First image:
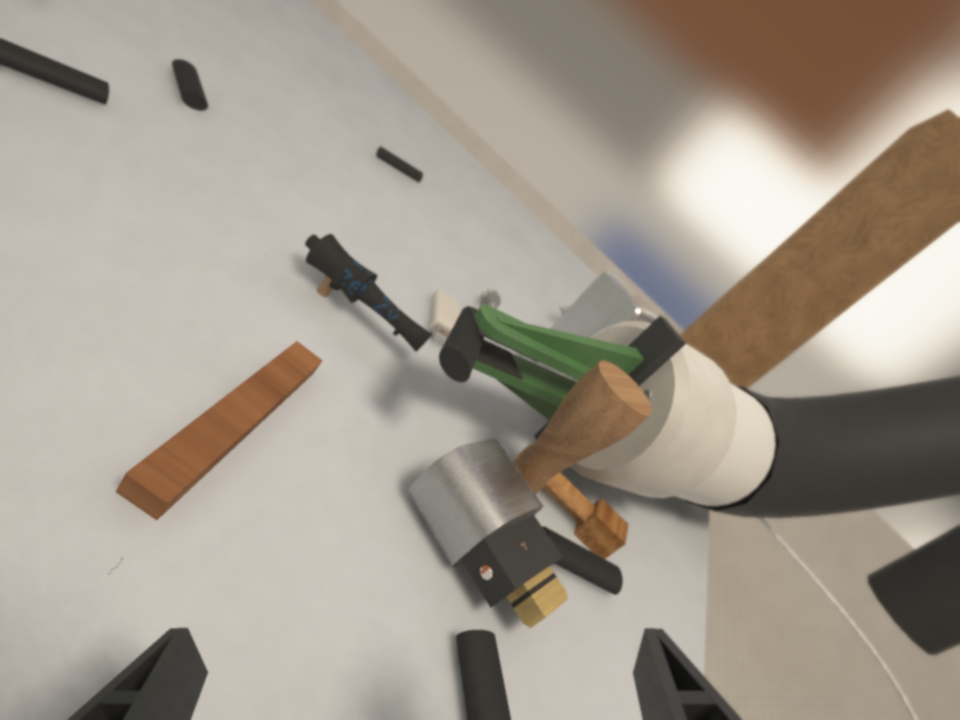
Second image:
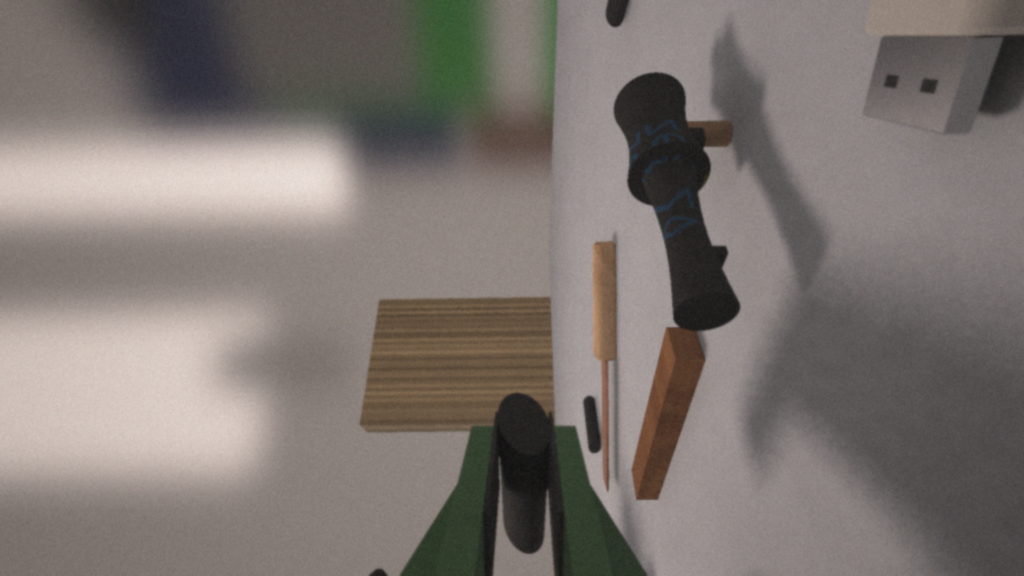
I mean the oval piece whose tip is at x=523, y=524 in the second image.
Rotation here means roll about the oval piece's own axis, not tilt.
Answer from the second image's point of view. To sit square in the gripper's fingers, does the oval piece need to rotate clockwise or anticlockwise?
clockwise

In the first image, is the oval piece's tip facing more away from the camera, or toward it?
toward

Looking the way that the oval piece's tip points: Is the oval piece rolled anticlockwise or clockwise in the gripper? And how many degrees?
19° anticlockwise

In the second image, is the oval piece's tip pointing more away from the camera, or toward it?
away

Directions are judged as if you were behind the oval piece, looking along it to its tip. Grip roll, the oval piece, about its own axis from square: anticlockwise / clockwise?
anticlockwise
